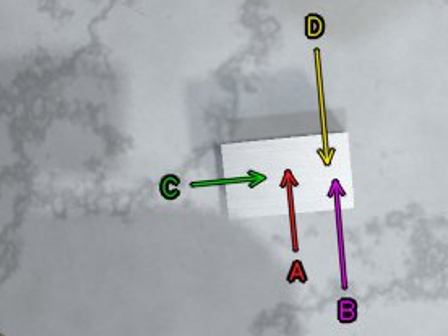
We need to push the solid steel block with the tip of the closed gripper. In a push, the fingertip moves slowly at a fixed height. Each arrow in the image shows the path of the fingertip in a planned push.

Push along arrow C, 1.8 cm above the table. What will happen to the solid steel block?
It slides along with almost no turn.

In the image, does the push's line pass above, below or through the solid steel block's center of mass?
Through it

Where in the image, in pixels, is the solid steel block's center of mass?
(289, 173)

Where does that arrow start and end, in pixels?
From (192, 184) to (263, 177)
